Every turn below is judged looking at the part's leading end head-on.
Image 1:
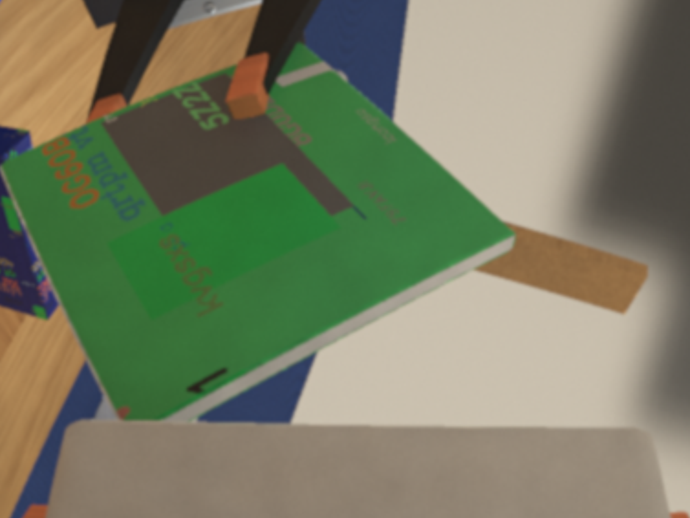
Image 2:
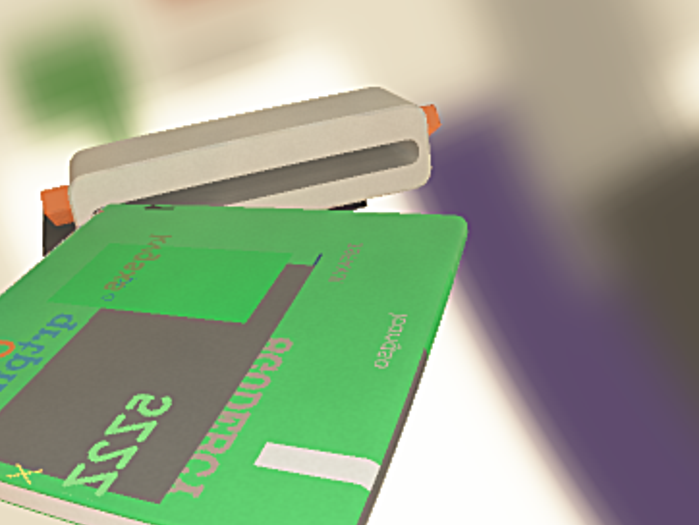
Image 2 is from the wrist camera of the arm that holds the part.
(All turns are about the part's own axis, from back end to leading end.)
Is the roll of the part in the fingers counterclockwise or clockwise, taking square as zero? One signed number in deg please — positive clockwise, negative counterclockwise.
+18

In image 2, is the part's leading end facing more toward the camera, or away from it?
Away
